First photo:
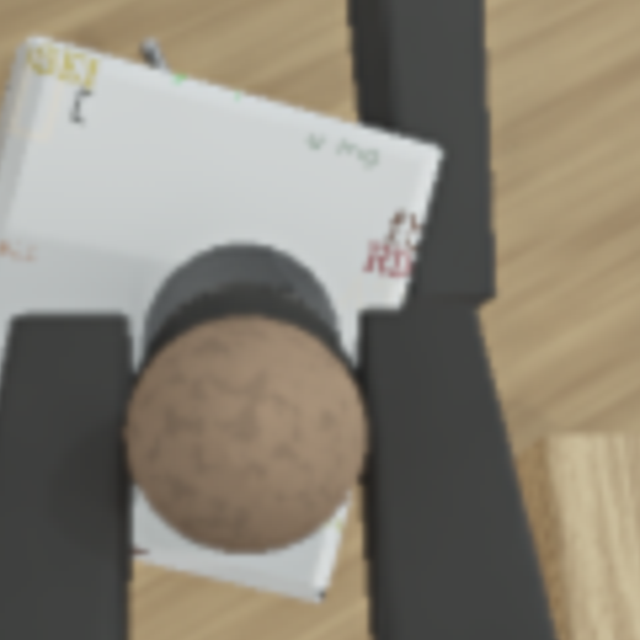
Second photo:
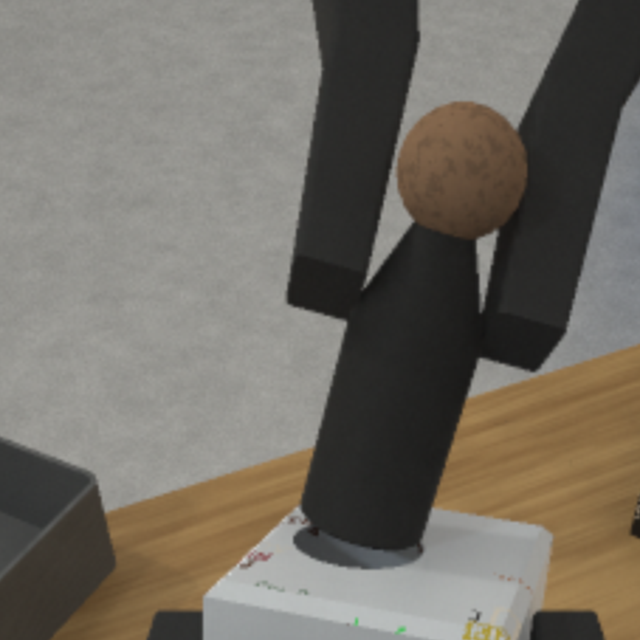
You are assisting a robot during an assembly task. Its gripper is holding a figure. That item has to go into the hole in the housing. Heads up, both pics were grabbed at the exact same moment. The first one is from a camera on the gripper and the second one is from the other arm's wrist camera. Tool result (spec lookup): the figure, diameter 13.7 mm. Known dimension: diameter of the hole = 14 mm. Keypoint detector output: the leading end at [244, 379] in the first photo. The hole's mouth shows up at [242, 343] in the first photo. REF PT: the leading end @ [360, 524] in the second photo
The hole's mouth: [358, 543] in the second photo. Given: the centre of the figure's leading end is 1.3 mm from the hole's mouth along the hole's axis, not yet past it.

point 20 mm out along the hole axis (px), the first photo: [302, 368]
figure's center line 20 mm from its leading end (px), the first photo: [245, 406]
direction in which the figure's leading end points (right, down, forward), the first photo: [0.01, -0.04, 1.00]
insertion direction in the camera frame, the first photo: [-0.17, -0.06, 0.98]
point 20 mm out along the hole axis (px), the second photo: [374, 355]
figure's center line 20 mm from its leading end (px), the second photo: [412, 344]
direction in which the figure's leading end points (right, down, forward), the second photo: [-0.27, 0.87, 0.42]
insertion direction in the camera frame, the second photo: [-0.09, 0.91, 0.42]
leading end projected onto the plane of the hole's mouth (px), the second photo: [359, 535]
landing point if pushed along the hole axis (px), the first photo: [241, 378]
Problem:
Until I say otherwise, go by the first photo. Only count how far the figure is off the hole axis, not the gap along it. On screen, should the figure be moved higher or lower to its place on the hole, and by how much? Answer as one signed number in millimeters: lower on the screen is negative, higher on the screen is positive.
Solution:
+2.4 mm
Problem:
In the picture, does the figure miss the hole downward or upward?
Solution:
It misses downward in the picture.
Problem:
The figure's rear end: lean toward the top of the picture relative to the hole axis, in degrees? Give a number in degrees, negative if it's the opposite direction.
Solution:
0.9
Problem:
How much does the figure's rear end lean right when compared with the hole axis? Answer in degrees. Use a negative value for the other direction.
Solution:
-10.5
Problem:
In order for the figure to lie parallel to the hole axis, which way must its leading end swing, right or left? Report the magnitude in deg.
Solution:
10.5° left
